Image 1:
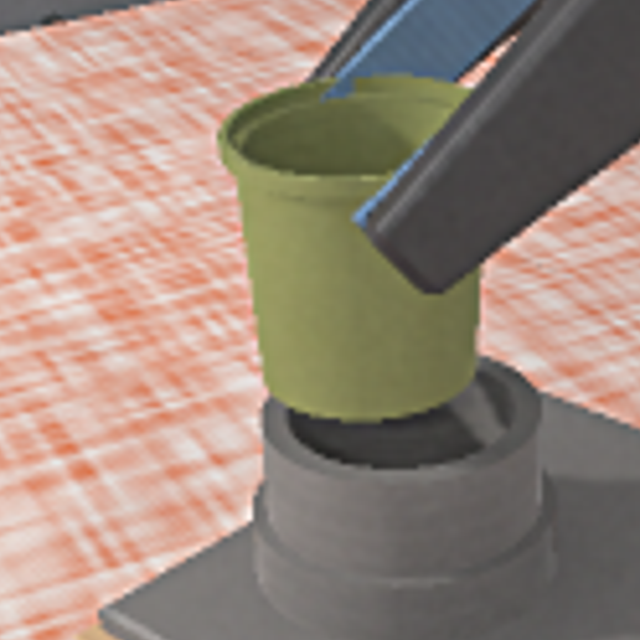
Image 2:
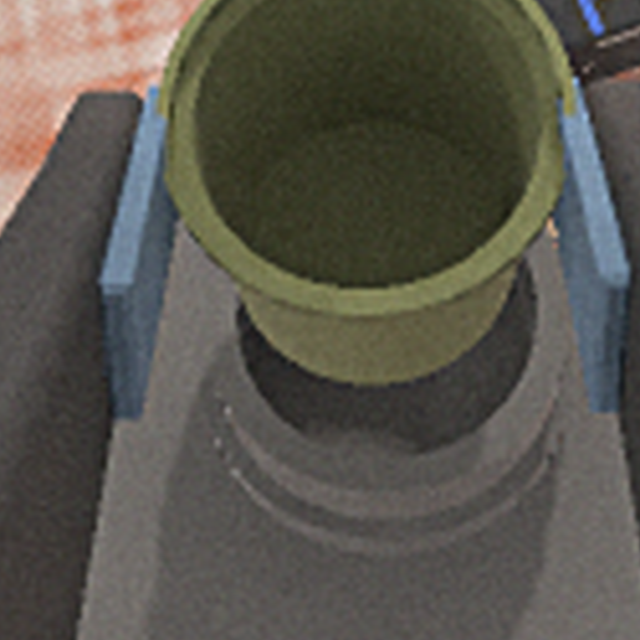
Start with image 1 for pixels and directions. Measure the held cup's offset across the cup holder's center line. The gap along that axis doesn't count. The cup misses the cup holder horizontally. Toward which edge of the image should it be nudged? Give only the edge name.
right

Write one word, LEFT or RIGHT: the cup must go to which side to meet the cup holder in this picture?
RIGHT

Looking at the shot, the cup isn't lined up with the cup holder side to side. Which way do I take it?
Right

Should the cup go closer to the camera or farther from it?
Farther
